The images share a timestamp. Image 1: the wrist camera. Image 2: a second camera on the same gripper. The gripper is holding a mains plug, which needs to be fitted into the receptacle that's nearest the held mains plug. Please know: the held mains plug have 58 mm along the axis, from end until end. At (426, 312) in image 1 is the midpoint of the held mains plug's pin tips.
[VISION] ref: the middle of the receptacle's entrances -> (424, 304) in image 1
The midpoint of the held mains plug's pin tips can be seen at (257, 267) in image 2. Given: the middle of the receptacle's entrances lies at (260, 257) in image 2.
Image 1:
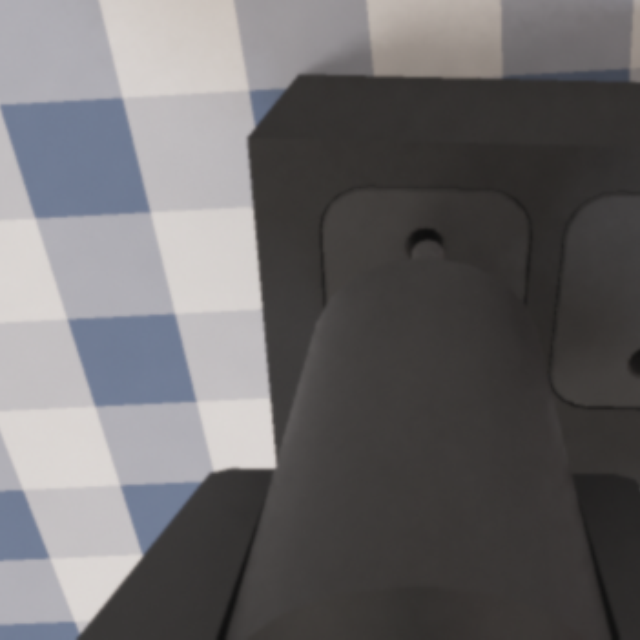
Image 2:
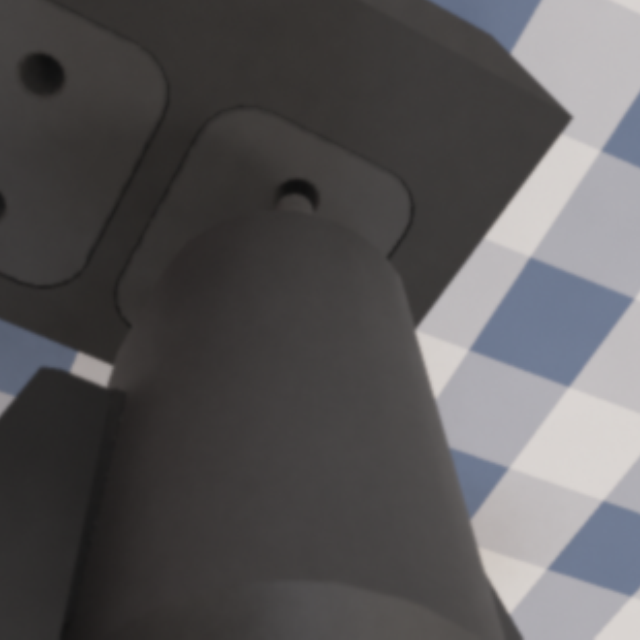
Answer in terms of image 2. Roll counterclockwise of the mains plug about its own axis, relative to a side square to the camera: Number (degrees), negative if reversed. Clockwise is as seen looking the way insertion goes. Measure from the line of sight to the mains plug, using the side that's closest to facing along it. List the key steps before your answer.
Across its tip, its midline runs from (242, 261) to (271, 274)
Square to the camera, that would run from (240, 267) to (273, 268)
So it's rolled about 27° clockwise
=> -27
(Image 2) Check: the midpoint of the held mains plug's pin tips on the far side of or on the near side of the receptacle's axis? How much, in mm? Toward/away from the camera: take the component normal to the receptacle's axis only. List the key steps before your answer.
Image 2: tip at (257, 267), receptacle at (260, 257)
Image 1: tip at (426, 312), receptacle at (424, 304)
Let g be the gap along the axis, d the offset away from image 2's camera, and s the offset to the right in image 2
s ≈ -0.4 mm
In image 2 it looks 1.3 mm out along the axis: 0.52 g + 0.85 d = 1.3
In image 1 it looks 1.1 mm out along the axis: 0.53 g - 0.75 d + 0.39 s = 1.1
Solving: g = 2.4 mm, d = 0.0 mm
=> 0.0 mm
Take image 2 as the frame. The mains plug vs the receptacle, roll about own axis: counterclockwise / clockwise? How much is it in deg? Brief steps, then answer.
Across its tip, its midline runs from (242, 261) to (271, 274)
Matched to the receptacle, that would run from (242, 261) to (271, 274)
So it's rolled about 0°
=> 0 degrees
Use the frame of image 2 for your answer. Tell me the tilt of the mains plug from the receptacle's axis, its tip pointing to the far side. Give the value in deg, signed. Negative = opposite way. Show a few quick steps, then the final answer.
If it were straight, the mains plug would be seen about 32° from end-on
It's seen about 32° from end-on
Its tail end leans 32 - 32 = 0°
=> 0
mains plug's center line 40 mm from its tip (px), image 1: (421, 561)
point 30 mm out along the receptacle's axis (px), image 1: (420, 458)
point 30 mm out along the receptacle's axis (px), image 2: (257, 429)
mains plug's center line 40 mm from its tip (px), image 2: (251, 547)
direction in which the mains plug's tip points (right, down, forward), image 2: [0.00, -0.40, 0.92]
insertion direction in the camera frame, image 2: [0.00, -0.40, 0.92]
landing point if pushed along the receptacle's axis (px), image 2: (257, 257)
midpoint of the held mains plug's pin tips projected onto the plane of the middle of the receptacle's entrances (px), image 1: (427, 303)
